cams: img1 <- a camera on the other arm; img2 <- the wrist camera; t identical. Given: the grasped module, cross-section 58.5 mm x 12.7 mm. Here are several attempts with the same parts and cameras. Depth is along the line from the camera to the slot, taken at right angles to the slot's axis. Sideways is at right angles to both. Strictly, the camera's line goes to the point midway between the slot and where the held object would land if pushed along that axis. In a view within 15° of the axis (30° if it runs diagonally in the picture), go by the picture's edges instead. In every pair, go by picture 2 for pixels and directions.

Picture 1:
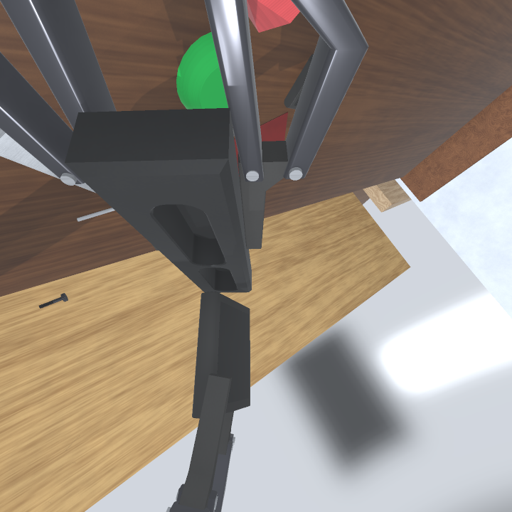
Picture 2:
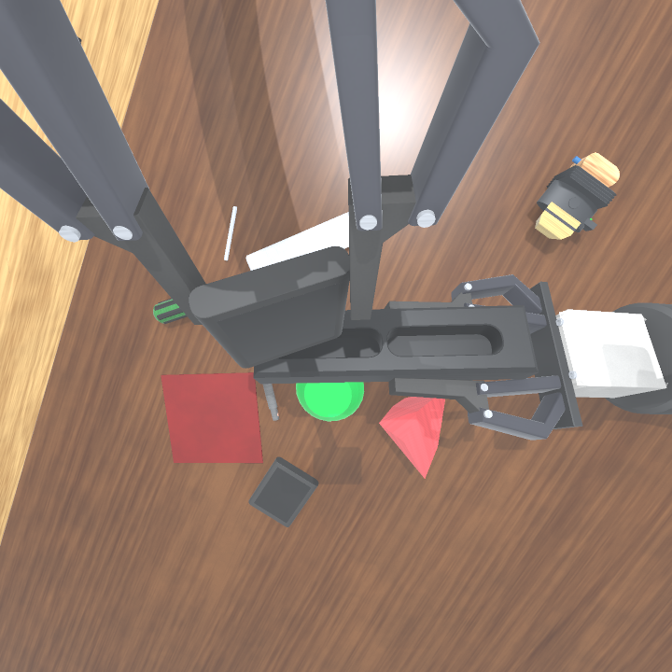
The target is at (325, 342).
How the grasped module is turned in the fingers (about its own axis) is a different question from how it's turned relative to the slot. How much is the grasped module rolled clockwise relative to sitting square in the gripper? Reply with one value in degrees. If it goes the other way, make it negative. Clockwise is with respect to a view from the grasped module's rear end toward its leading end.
-20
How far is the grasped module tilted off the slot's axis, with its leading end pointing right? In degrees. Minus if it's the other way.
-4
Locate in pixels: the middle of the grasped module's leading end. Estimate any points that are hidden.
(289, 342)

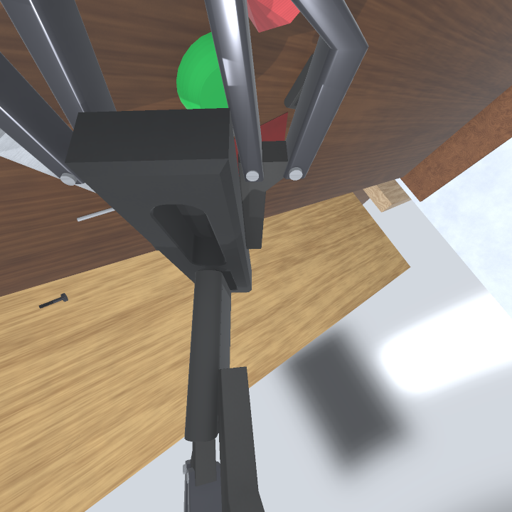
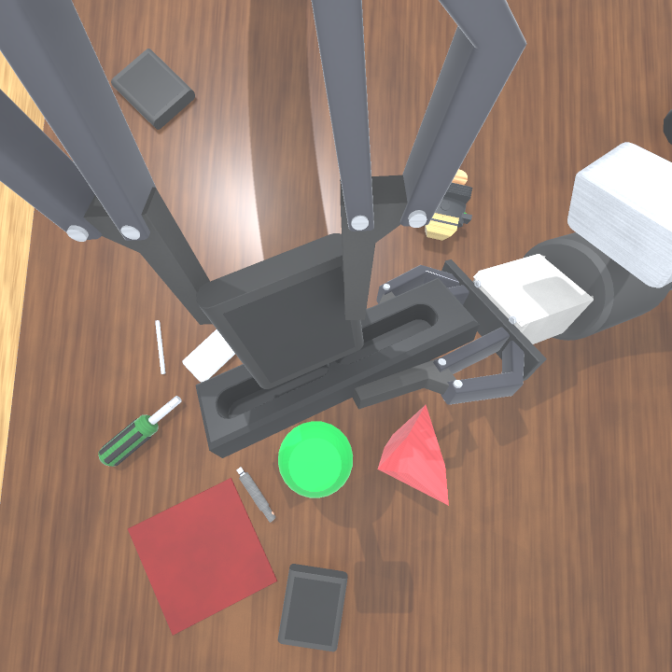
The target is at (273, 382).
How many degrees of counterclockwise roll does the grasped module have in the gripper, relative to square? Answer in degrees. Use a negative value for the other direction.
22
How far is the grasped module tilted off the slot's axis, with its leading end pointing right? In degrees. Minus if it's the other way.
0
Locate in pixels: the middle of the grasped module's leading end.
(311, 359)

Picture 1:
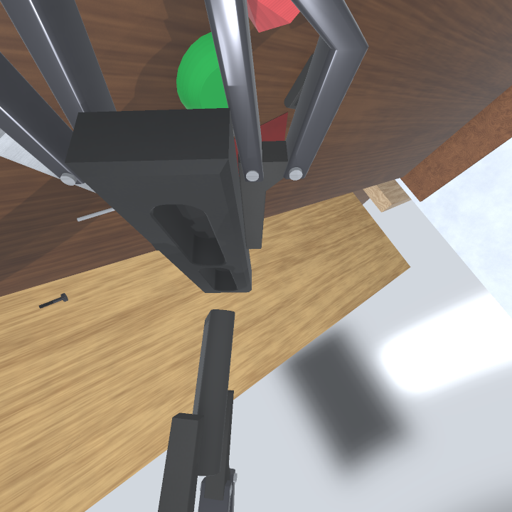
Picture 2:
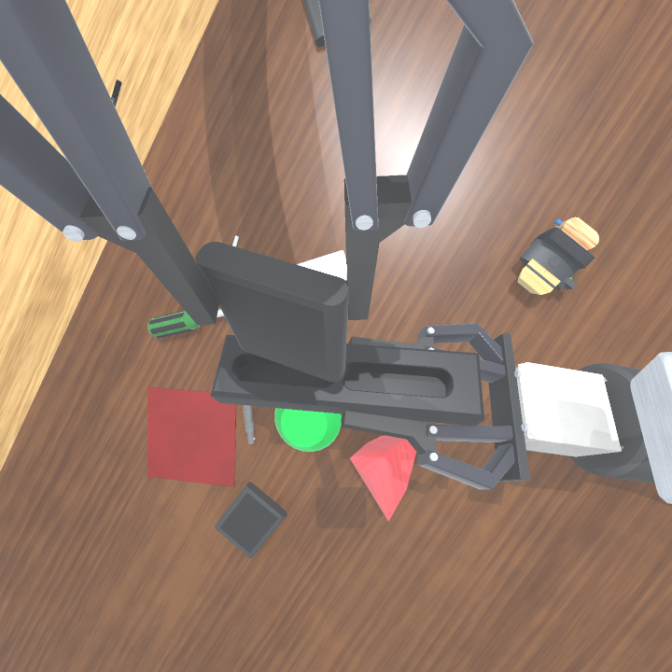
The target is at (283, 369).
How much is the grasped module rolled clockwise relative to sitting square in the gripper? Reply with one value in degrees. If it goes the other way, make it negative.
21
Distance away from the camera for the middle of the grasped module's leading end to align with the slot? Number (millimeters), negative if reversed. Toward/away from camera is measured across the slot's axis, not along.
4.8
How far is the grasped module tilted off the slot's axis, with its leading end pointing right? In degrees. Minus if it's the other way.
-4
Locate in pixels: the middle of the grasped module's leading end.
(291, 356)

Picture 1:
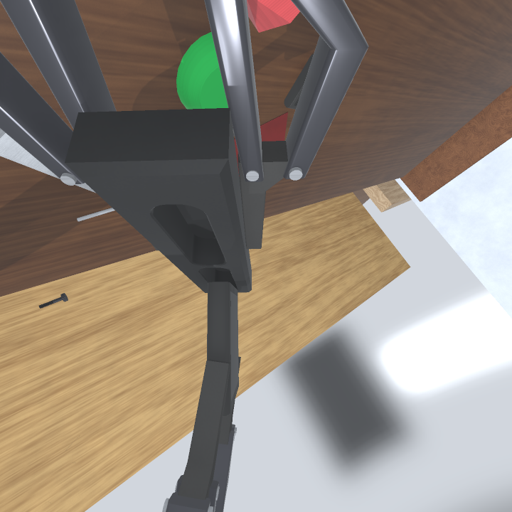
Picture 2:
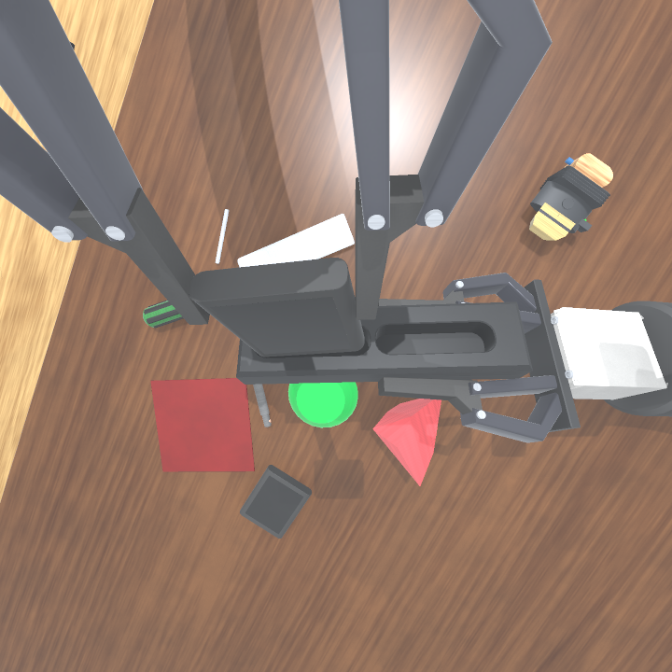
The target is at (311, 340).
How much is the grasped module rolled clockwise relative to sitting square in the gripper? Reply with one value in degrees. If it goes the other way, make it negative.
0
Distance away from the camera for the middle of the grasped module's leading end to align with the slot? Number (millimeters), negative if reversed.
2.2
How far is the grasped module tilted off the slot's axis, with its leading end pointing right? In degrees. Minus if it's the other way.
6
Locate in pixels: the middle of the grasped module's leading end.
(309, 343)

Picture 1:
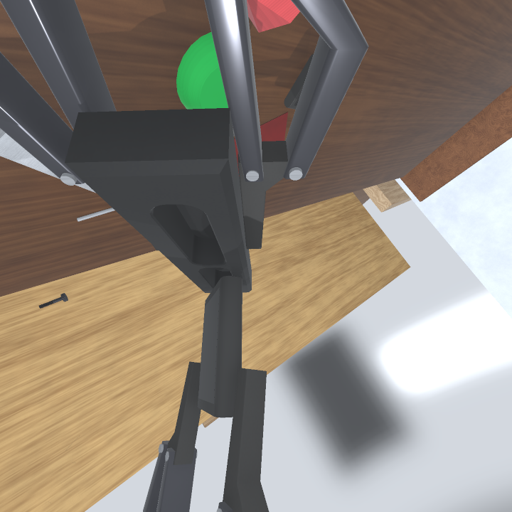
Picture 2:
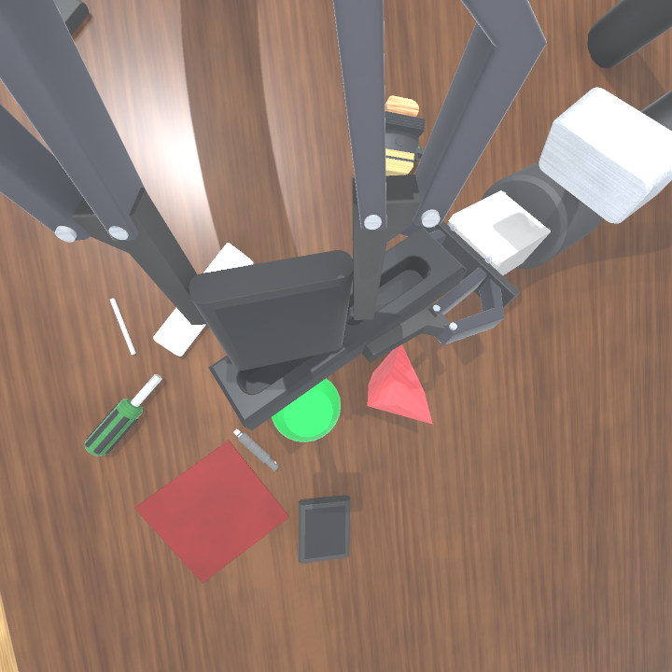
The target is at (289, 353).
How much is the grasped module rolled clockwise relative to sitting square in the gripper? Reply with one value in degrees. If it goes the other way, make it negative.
-14
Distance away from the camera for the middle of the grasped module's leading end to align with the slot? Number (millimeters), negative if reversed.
0.7
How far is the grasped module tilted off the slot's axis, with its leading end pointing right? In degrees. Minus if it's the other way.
-6
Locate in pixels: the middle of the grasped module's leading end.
(288, 349)
